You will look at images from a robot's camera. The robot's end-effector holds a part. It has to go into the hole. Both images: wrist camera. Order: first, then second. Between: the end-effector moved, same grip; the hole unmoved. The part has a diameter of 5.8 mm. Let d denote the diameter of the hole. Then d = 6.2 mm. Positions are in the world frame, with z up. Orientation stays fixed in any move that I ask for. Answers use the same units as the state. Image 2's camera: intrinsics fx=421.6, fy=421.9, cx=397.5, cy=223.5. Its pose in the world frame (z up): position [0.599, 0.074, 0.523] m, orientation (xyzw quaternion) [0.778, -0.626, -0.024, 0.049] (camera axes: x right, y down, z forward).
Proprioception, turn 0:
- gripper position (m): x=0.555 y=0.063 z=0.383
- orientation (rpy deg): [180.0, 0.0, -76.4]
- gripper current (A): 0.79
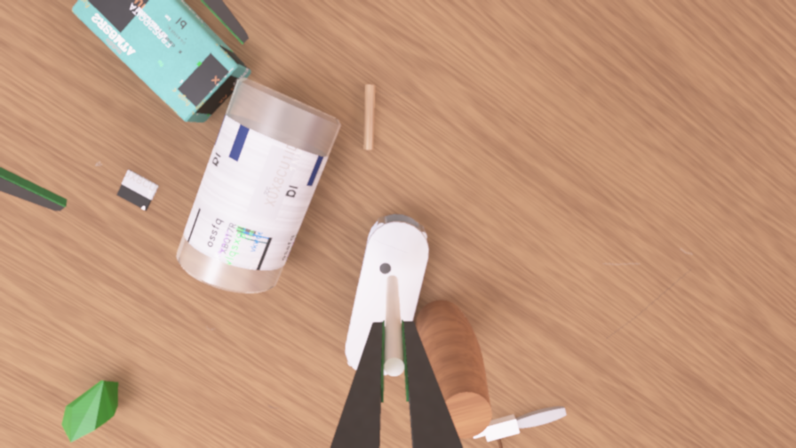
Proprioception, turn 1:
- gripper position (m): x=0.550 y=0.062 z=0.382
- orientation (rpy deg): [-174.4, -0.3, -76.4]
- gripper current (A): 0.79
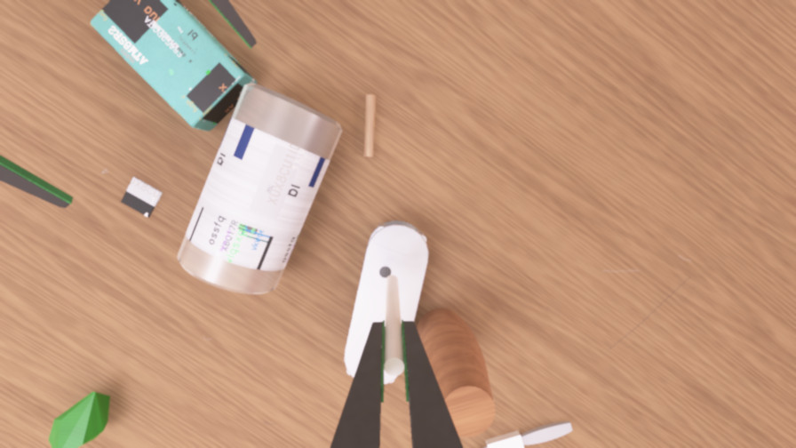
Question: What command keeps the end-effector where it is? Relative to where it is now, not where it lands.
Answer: x=0.000 y=0.000 z=0.000
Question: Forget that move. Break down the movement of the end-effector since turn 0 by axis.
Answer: x=-0.005 y=-0.001 z=-0.001
